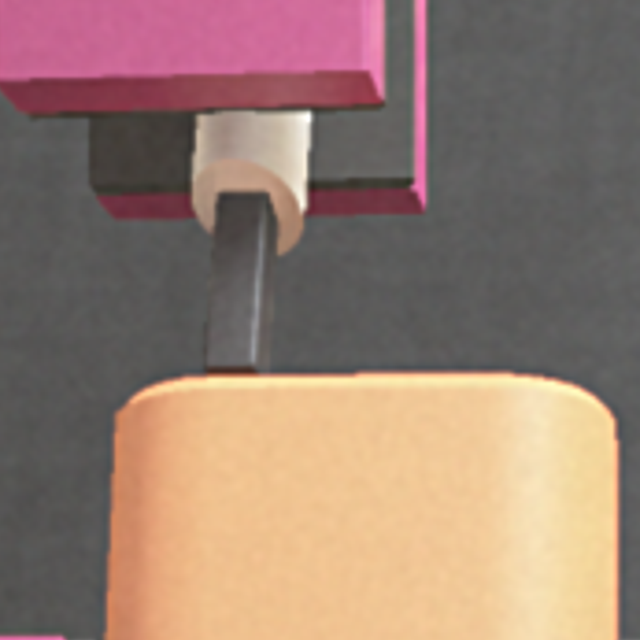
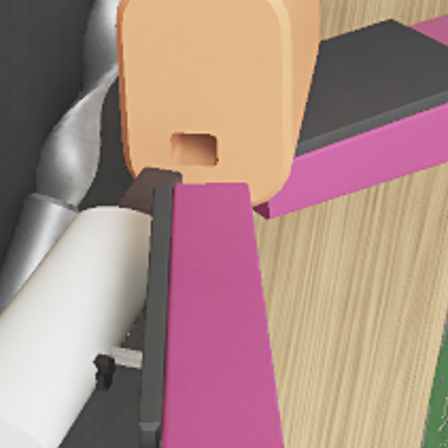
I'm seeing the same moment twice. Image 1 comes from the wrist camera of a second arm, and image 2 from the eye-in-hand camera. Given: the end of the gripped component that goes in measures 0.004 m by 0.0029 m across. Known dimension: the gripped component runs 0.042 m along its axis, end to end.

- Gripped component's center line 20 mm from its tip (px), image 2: x=87, y=291
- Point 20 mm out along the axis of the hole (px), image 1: x=272, y=73

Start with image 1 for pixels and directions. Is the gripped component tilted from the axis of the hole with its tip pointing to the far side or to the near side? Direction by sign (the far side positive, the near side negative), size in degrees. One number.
-8.4

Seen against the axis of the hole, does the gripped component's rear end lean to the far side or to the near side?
Far side
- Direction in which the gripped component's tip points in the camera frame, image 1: [-0.03, 0.92, -0.38]
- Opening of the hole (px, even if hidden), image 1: x=260, y=429
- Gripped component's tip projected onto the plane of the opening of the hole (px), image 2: x=169, y=165

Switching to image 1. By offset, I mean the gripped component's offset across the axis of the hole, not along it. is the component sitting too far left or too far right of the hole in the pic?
too far left

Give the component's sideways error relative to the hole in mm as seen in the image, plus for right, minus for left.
-1.4 mm
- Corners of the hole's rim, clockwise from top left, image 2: x=169, y=132, x=217, y=134, x=218, y=166, x=171, y=164
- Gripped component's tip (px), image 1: x=235, y=383

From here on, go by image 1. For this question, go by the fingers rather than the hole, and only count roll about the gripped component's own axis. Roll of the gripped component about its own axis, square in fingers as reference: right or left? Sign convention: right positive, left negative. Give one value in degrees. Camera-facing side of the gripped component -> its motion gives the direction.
-1.9
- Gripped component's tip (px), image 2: x=163, y=181
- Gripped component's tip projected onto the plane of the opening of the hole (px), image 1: x=233, y=443
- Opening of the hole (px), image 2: x=194, y=149
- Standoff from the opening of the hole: 3.3 mm

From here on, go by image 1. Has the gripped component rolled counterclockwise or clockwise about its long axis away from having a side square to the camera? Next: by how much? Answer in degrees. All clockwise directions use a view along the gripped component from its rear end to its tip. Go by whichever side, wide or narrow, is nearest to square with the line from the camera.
Clockwise, 12.0 deg

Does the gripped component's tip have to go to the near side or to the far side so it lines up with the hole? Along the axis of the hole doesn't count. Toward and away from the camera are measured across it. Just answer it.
Near side

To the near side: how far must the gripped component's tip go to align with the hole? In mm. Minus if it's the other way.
2.7
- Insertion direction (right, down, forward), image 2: [0.18, -0.48, 0.86]
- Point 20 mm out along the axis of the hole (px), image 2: x=156, y=259
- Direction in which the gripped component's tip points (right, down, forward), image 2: [0.33, -0.46, 0.83]
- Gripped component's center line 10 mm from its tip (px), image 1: x=247, y=219

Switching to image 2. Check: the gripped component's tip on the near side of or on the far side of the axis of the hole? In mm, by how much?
Far side, 2.5 mm

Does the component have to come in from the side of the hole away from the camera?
Yes
